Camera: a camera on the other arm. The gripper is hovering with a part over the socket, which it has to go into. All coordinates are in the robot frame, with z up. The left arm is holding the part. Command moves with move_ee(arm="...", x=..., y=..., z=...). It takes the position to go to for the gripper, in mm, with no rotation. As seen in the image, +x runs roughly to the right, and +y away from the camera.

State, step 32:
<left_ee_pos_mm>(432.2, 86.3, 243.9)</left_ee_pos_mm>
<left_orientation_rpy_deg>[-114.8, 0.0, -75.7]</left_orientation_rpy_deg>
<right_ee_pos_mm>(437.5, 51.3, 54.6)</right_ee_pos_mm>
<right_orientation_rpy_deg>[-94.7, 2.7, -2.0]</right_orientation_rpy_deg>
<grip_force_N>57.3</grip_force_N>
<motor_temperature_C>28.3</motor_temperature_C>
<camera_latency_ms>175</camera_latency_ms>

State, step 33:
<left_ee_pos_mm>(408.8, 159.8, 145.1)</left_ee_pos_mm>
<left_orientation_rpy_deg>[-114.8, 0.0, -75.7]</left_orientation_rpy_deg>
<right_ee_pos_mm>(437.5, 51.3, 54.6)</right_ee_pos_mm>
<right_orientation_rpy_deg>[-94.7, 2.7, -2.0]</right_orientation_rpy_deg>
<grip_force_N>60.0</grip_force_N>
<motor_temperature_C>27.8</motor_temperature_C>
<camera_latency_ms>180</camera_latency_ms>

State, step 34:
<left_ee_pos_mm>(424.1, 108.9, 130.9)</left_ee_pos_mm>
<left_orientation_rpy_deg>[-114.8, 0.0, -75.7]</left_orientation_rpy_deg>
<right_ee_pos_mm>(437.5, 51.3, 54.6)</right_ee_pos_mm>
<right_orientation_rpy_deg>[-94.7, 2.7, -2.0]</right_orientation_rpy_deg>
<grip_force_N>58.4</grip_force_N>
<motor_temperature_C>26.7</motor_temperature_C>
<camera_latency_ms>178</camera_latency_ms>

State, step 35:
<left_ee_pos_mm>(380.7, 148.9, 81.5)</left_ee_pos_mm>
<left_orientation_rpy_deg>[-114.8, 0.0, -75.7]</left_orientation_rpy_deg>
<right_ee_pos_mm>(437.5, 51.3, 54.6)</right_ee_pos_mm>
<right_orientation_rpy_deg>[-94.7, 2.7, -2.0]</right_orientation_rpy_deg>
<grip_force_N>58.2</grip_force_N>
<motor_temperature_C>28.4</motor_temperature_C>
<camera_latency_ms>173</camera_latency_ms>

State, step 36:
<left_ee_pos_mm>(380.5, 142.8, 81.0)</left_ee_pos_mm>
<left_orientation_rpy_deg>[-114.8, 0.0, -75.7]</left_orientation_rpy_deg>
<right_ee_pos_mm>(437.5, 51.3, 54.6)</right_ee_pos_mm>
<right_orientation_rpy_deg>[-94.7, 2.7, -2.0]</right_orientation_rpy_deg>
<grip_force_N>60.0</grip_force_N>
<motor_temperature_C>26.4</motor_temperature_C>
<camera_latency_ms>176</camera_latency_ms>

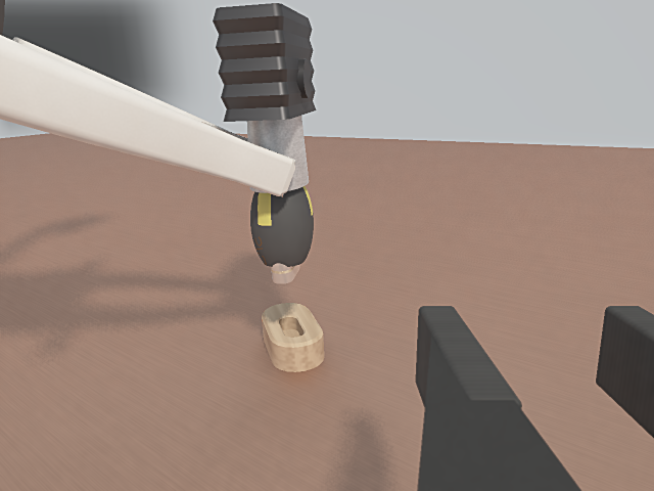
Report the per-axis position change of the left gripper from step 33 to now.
(-28.3, -17.0, -64.1)

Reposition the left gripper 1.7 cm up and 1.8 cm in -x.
move_ee(arm="left", x=362.5, y=142.8, z=98.0)

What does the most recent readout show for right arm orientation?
[-94.7, 2.7, -2.0]

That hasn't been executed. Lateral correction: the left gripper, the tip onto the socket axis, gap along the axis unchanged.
move_ee(arm="left", x=380.1, y=152.6, z=81.0)
